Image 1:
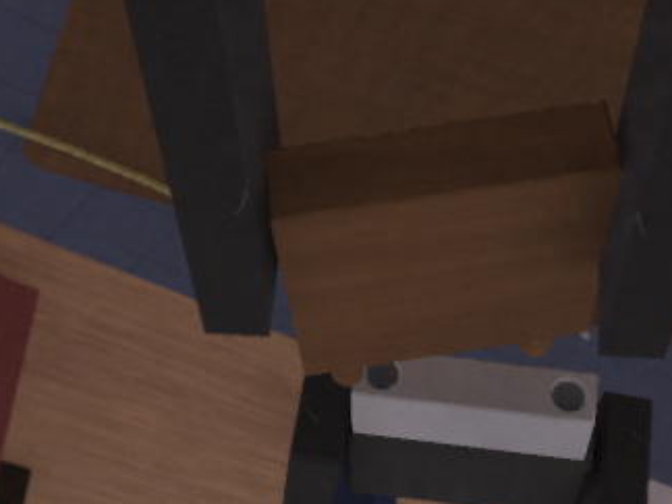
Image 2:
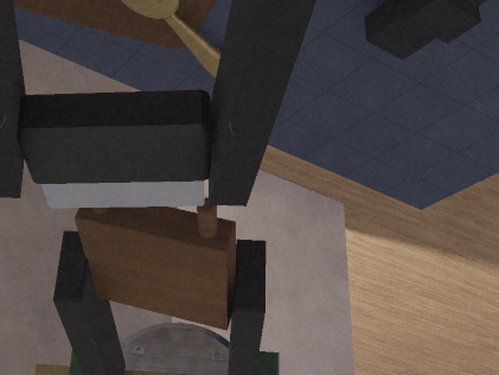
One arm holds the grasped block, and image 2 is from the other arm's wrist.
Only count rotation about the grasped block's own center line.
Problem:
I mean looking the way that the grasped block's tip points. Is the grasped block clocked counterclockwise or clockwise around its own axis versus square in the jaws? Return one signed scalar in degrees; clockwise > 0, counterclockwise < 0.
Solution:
-12
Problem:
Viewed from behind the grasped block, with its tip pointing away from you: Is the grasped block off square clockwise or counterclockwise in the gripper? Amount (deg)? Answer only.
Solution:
12° counterclockwise
